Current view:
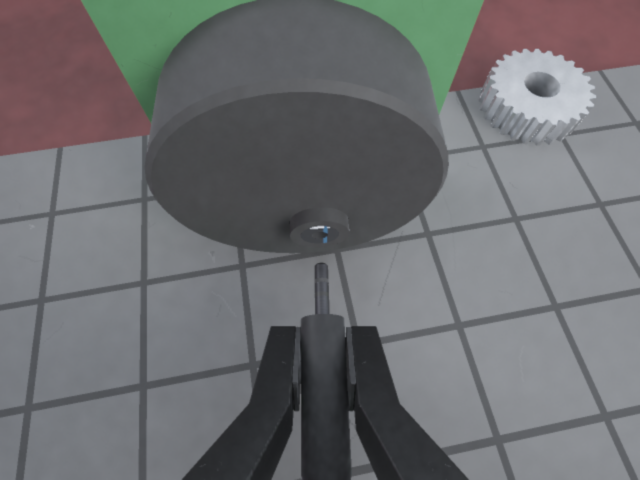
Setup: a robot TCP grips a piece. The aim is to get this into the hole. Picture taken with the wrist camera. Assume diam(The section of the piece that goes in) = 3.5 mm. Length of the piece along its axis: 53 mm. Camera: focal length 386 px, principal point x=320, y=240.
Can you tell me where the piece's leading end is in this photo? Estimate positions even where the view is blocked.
x=321, y=264

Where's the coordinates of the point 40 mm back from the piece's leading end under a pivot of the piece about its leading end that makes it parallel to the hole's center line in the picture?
x=332, y=442

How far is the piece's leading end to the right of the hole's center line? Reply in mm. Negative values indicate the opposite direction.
-0.1

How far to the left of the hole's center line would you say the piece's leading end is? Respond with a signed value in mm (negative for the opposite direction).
0.1

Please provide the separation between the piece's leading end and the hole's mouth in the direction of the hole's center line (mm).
7.8 mm

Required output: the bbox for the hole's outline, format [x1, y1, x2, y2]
[312, 231, 327, 238]

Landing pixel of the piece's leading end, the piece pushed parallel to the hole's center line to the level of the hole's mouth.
x=319, y=236

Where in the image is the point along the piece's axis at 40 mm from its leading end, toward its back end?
x=325, y=442

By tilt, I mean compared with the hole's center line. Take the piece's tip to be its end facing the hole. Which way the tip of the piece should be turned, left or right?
It should be turned to the left.

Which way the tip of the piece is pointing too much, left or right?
It points too much to the right.

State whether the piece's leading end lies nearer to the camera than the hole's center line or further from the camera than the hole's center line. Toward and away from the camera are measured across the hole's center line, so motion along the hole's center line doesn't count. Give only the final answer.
further

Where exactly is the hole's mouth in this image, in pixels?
x=319, y=235

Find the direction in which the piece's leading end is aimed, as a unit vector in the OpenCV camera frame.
[-0.02, -0.91, 0.42]
